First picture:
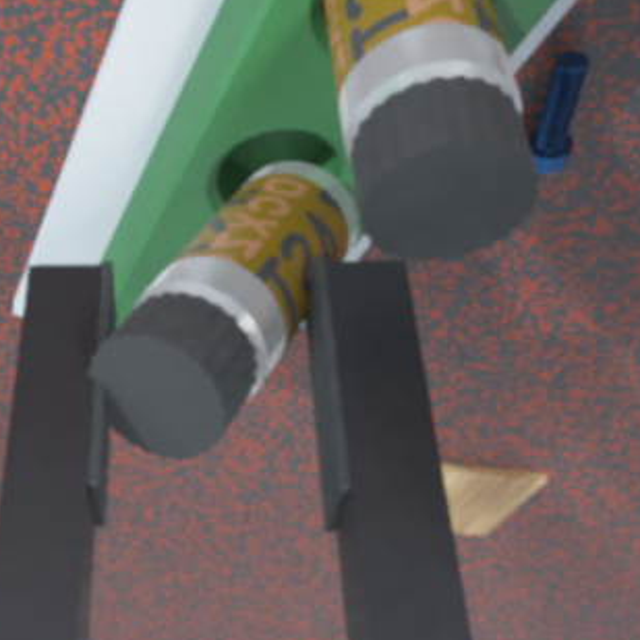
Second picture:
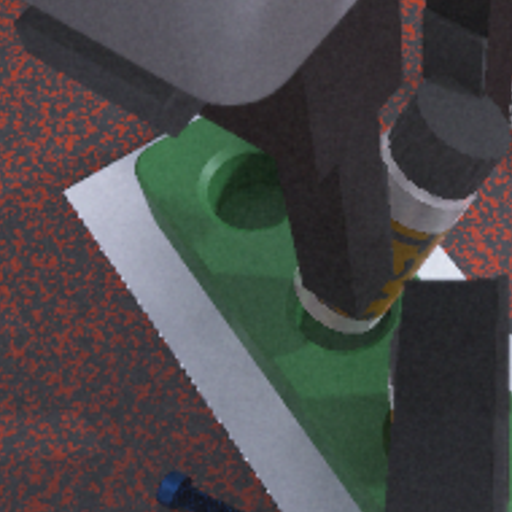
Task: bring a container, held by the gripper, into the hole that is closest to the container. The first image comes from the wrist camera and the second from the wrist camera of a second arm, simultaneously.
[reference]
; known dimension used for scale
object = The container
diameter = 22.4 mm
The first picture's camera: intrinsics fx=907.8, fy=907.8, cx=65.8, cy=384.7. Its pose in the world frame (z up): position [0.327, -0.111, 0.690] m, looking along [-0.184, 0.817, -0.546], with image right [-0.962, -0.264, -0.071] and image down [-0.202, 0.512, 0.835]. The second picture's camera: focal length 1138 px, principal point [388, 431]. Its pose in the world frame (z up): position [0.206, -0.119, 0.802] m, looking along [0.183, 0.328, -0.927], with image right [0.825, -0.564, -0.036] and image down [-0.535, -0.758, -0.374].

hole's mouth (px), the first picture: [279, 185]
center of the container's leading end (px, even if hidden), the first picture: [299, 215]
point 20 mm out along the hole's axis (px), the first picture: [285, 266]
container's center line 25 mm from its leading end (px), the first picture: [248, 280]
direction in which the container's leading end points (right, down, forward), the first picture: [0.51, -0.55, 0.66]
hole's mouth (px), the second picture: [342, 303]
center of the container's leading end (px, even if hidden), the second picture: [335, 297]
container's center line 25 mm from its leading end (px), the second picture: [383, 230]
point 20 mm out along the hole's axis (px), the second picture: [335, 261]
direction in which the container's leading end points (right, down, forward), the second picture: [-0.45, 0.49, 0.74]
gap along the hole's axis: 8.7 mm
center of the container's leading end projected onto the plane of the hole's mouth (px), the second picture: [338, 315]
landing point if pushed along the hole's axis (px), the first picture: [296, 181]

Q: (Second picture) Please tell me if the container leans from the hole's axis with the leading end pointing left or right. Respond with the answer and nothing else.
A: left

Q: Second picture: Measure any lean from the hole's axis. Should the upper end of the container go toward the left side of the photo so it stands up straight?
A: Yes

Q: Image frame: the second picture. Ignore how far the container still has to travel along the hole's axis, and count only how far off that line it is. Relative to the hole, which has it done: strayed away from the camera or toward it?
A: toward

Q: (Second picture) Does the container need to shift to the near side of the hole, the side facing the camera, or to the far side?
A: far

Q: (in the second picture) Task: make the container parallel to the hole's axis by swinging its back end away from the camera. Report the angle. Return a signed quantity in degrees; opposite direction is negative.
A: -7

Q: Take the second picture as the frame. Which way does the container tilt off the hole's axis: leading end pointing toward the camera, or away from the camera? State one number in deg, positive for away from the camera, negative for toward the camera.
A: -7

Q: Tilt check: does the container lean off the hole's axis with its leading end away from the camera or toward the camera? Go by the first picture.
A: away

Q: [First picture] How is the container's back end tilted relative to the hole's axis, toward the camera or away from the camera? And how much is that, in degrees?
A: 23° toward

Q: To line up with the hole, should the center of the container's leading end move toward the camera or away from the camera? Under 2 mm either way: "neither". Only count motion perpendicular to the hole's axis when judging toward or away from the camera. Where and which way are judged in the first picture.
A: neither
